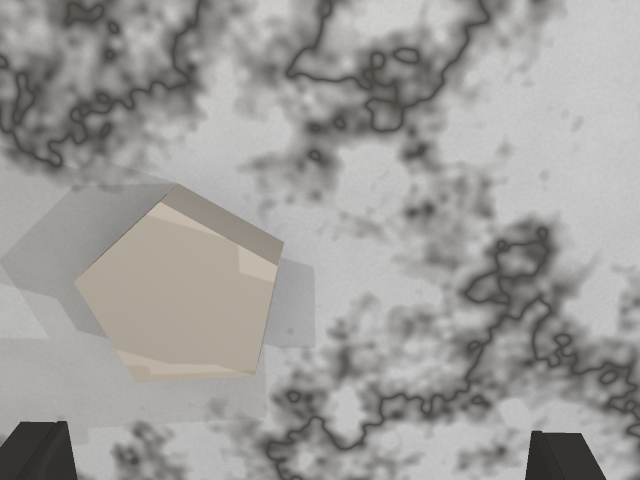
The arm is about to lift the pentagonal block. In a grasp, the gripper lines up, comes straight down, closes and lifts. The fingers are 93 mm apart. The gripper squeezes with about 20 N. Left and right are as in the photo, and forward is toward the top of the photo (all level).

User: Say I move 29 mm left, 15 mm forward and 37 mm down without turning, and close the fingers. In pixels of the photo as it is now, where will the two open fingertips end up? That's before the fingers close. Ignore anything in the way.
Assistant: (16, 317) and (375, 322)

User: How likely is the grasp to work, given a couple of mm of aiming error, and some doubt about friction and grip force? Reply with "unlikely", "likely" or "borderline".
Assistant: likely

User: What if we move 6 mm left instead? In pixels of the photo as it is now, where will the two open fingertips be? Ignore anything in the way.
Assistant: (48, 464) and (495, 474)

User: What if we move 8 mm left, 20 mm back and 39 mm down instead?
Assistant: (114, 426) and (447, 433)
